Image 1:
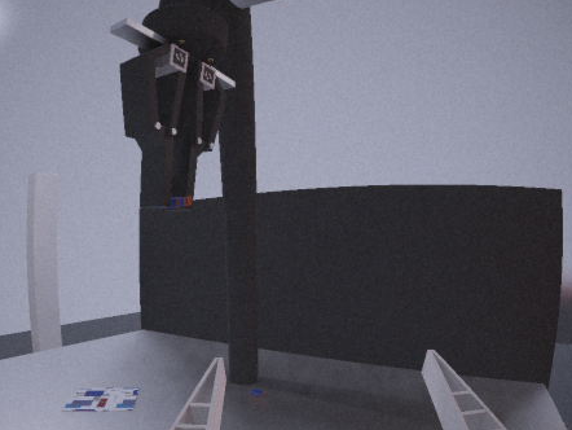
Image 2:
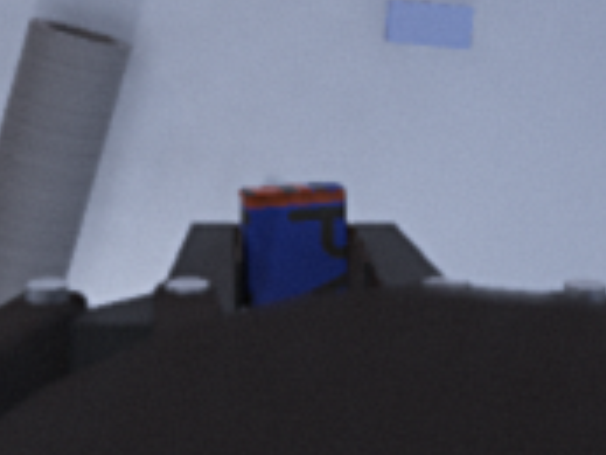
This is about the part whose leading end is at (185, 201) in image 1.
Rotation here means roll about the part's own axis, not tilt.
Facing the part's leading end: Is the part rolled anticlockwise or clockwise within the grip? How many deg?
anticlockwise, 14°
